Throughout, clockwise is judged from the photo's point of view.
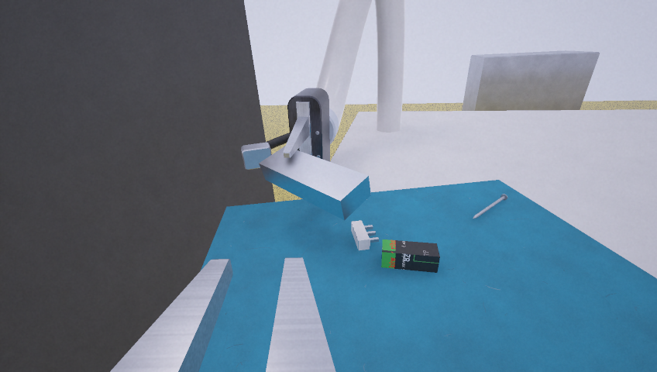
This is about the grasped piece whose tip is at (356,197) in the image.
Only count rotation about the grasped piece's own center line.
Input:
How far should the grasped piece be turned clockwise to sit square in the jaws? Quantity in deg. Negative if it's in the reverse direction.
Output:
14
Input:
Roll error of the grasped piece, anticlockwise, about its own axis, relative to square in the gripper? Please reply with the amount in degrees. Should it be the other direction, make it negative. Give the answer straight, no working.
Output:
14
